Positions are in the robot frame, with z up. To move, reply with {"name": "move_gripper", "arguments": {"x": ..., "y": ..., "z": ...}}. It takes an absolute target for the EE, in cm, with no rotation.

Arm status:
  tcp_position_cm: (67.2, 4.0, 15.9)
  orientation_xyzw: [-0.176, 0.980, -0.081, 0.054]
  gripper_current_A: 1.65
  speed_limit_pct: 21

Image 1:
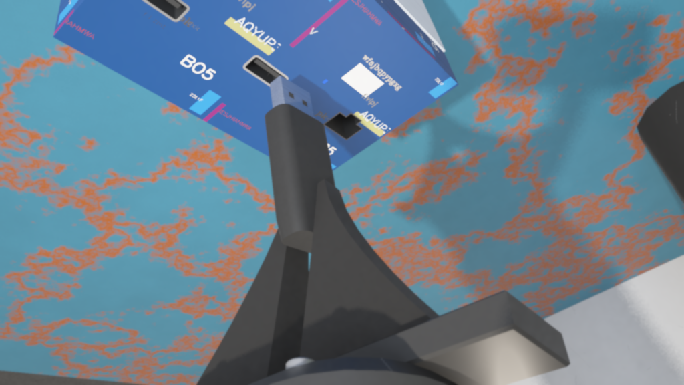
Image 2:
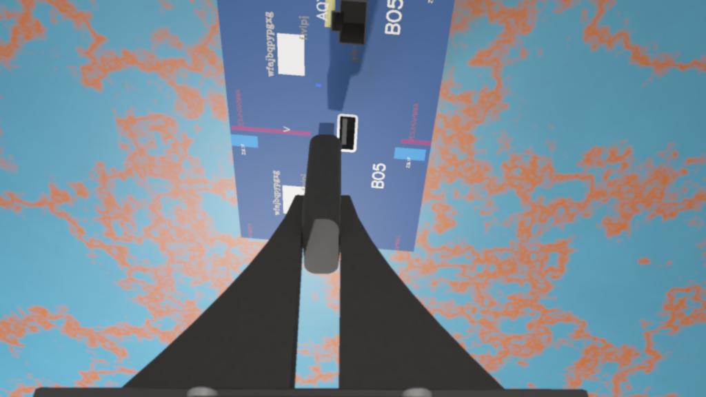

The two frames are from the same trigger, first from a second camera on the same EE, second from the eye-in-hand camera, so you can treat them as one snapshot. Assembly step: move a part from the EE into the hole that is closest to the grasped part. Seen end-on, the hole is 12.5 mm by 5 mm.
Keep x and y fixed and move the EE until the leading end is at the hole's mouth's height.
{"name": "move_gripper", "arguments": {"x": 67.2, "y": 4.0, "z": 15.0}}
